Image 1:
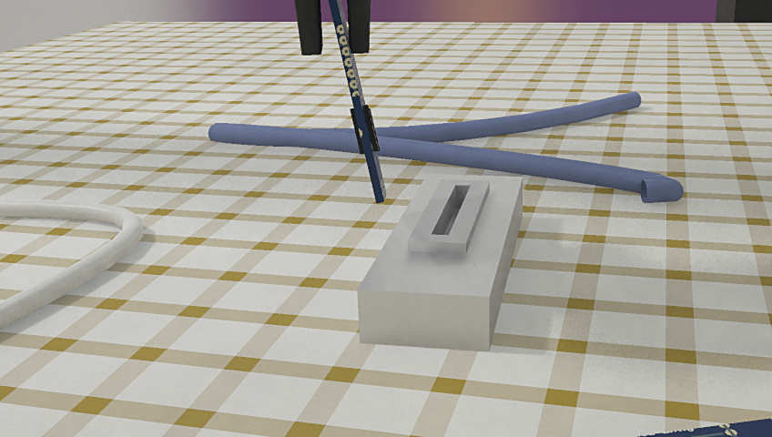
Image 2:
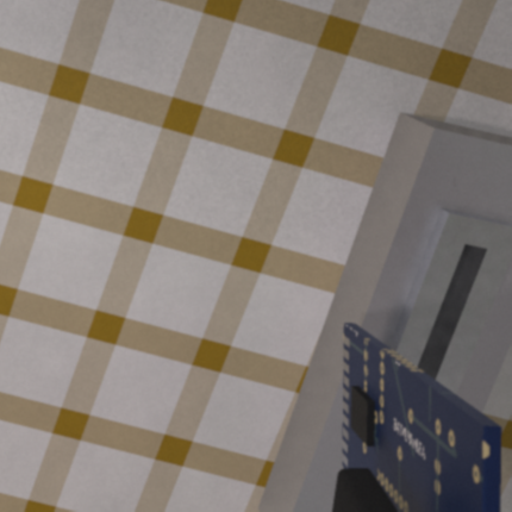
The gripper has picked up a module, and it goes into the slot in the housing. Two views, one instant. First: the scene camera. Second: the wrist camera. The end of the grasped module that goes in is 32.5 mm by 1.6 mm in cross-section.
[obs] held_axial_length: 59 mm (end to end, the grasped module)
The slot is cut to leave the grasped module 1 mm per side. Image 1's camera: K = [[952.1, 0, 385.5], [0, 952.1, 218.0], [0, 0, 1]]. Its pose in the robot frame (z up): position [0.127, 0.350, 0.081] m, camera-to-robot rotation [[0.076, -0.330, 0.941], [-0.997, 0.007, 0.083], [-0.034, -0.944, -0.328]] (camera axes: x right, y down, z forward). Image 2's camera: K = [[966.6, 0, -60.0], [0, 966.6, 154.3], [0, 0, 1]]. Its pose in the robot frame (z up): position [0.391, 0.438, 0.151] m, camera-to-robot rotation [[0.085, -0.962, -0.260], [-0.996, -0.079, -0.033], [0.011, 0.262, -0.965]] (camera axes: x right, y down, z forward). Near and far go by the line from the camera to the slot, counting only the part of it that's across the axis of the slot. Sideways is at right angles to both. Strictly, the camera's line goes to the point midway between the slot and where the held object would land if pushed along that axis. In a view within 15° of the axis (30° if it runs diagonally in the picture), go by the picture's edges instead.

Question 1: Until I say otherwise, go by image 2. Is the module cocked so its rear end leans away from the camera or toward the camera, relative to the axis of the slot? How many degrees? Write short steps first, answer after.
If it were straight, the module would be seen about 38° from end-on
It's seen about 19° from end-on
Its rear end leans 38 - 19 = 19° toward the camera, so its tip points away from the camera
=> Toward, 19°

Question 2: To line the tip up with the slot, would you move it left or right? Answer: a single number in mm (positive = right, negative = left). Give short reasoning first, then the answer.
Tip at (347, 428), slot at (436, 347)
Gap along the axis ≈ 6.2 mm
Pushed straight in, it lands at (331, 407)
Its miss has a component of 118.4 px left
Scale that way ≈ 6.42 px/mm
Offset = 118.4 / 6.42 = 18.4 mm
=> 18.4

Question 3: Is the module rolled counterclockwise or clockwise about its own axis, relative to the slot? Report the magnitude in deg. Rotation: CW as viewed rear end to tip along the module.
Counterclockwise, 13°
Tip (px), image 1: (382, 198)
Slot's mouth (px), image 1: (452, 208)
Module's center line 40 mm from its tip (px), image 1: (337, 11)
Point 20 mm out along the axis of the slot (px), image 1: (451, 120)
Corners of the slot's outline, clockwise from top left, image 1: (455, 185), (470, 185), (448, 235), (431, 234)
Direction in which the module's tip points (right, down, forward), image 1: [0.23, 0.97, 0.06]
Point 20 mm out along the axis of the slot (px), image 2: (510, 413)
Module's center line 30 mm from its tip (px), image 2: (403, 494)
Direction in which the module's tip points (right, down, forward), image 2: [0.18, 0.00, 0.98]
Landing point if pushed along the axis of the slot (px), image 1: (383, 226)

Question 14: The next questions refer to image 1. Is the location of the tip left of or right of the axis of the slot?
Left

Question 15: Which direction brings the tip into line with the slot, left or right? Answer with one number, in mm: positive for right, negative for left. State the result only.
15.1
